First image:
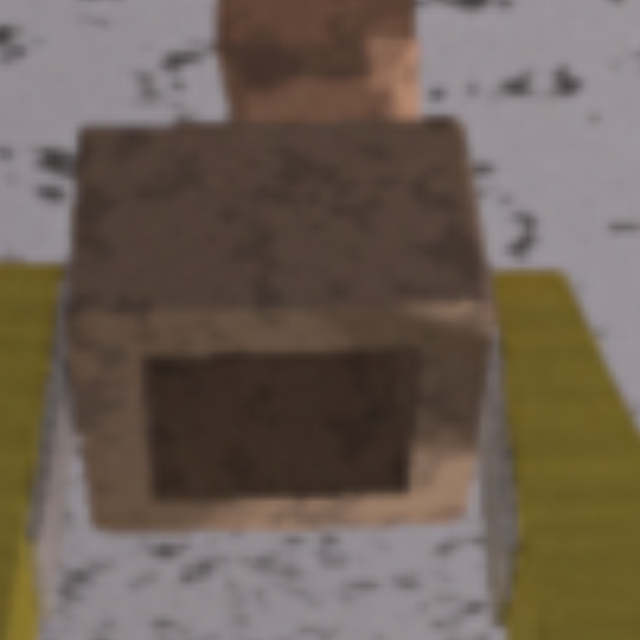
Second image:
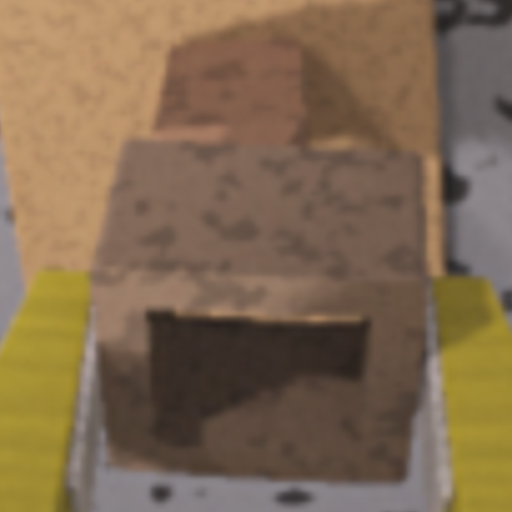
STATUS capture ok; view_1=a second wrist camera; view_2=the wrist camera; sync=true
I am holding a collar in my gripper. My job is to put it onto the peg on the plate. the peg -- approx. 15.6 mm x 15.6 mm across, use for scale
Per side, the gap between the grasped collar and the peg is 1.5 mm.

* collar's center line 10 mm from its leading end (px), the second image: [263, 325]
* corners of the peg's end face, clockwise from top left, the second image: [172, 153], [285, 147], [293, 243], [183, 249]
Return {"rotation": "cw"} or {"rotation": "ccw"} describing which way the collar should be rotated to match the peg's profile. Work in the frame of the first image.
{"rotation": "ccw"}
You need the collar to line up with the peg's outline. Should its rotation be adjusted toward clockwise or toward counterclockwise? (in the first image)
It should be adjusted toward counterclockwise.
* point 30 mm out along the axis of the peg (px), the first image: [320, 464]
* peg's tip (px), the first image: [321, 115]
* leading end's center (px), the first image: [271, 244]
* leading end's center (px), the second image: [270, 252]
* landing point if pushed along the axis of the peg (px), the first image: [273, 115]
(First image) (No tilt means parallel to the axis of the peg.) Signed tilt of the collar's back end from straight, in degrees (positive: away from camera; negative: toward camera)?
-14°
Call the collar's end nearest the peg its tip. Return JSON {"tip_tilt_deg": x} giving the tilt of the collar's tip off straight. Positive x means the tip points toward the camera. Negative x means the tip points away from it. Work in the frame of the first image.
{"tip_tilt_deg": -14}
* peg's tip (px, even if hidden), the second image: [233, 199]
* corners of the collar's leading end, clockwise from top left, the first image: [75, 120], [466, 111], [441, 344], [98, 353]
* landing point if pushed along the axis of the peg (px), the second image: [270, 199]
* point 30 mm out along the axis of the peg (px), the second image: [223, 355]
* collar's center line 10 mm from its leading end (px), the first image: [276, 345]
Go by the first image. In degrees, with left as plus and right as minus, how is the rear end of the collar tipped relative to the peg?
-3°
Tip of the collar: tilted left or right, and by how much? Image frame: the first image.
Left by 3°
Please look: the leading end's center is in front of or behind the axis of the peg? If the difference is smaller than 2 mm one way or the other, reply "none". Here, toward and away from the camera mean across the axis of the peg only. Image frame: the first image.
none
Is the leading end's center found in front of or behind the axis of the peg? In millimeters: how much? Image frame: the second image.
0.2 mm in front
